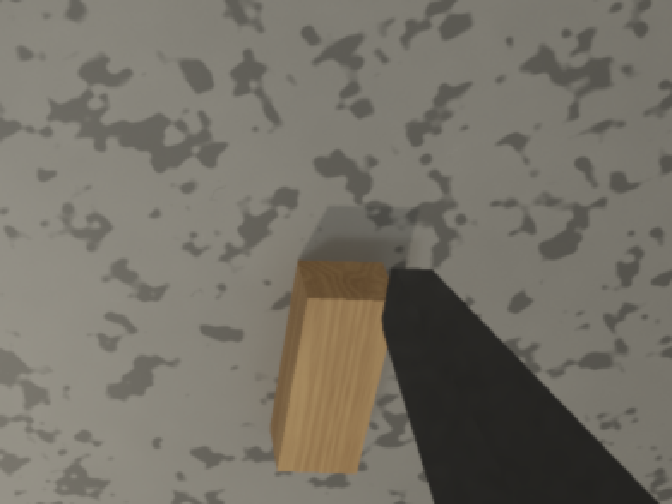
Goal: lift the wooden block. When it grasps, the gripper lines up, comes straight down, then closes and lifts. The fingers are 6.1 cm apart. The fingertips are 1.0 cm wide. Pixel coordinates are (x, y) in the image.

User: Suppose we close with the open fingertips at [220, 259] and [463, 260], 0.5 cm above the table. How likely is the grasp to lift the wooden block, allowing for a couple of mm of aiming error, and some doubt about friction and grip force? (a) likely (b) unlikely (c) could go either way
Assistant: c
